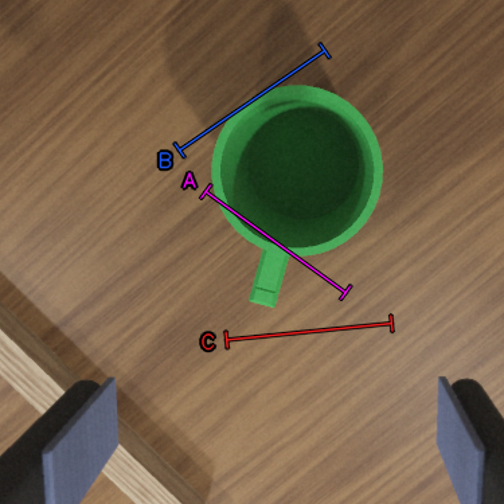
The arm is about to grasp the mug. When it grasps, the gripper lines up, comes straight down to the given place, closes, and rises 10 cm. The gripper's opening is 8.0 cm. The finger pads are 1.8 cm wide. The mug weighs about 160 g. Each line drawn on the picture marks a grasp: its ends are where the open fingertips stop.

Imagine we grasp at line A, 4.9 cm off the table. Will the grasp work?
Yes
